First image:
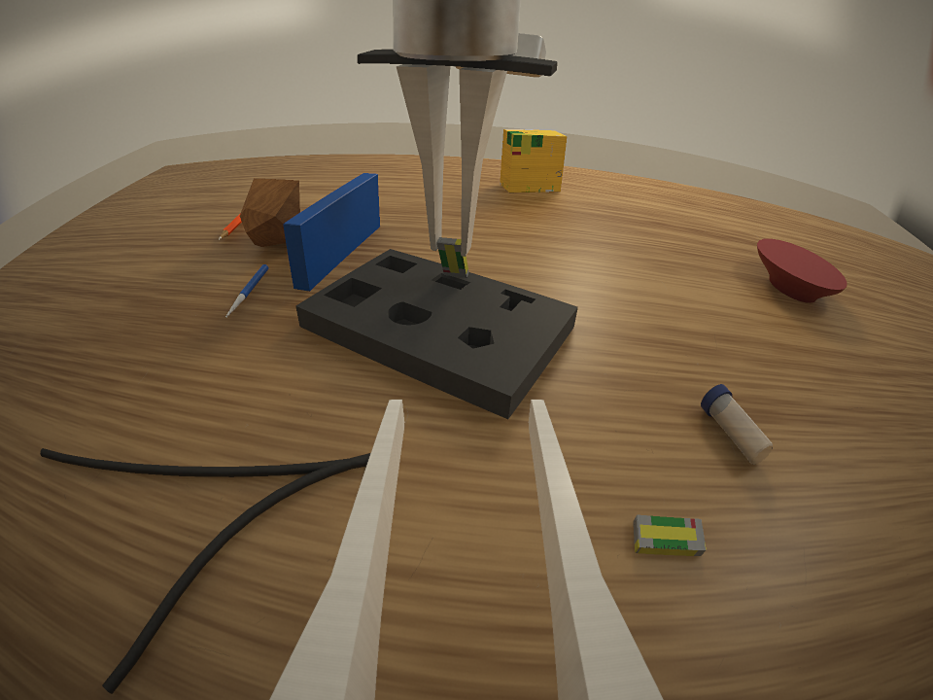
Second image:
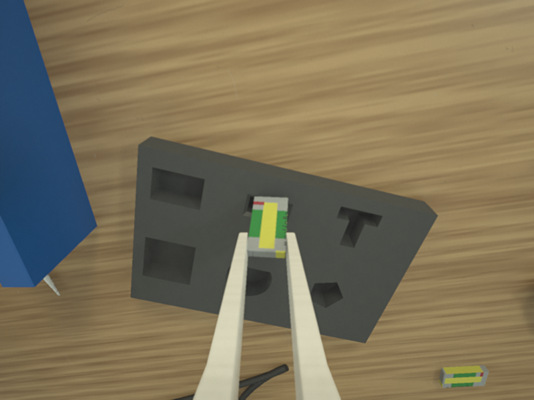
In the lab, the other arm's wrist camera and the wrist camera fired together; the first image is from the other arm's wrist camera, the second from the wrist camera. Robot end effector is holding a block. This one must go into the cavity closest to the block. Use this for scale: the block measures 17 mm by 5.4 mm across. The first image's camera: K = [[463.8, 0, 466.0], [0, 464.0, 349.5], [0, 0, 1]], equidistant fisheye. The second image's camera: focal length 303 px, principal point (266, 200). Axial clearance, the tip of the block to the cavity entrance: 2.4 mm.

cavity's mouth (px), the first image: (450, 281)
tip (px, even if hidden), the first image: (456, 274)
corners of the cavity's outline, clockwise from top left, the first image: (434, 279), (441, 274), (467, 282), (460, 288)
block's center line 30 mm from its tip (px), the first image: (450, 243)
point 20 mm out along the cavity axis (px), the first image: (451, 255)
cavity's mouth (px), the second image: (267, 209)
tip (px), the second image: (271, 200)
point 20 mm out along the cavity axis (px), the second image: (266, 229)
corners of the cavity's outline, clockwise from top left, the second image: (250, 197), (289, 206), (284, 221), (246, 213)
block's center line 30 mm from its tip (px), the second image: (266, 248)
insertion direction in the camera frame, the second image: [0.03, -0.44, 0.90]
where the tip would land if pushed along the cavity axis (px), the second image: (271, 198)
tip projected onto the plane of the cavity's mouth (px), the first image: (456, 277)
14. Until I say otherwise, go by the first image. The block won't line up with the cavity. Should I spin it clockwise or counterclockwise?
Spin it 14° clockwise.
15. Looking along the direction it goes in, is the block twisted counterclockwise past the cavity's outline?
Yes.
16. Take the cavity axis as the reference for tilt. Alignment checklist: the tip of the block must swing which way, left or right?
left
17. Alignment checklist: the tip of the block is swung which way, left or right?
right
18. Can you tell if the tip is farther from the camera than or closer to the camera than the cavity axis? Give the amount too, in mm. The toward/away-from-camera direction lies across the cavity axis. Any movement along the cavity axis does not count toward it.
farther, 6 mm
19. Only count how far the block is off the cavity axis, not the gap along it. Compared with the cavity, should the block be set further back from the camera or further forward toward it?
Further forward
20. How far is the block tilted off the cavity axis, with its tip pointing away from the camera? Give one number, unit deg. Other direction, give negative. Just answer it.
19
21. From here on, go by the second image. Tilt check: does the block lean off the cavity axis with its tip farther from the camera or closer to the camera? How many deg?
closer, 21 deg
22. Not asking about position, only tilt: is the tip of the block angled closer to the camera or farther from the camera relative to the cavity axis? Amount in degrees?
closer, 21 deg
